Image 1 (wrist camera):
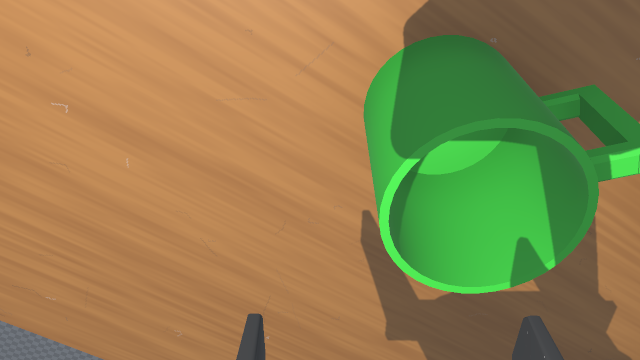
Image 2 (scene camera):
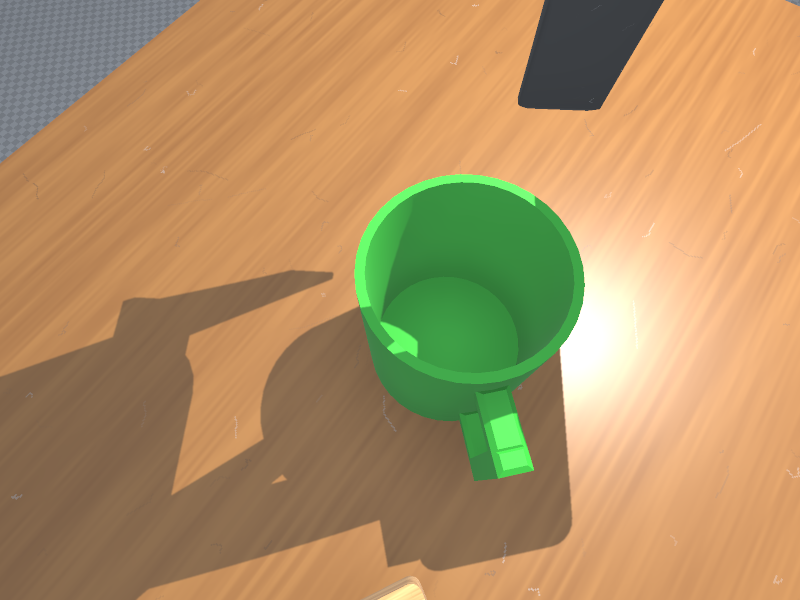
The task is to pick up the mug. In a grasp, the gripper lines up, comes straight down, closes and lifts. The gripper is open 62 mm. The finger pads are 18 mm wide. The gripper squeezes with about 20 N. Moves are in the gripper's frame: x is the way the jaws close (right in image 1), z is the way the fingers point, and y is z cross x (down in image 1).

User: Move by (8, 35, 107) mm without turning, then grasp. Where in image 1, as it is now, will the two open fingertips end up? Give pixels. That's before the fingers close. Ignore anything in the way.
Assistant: (308, 202) and (444, 203)

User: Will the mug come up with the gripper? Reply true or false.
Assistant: true
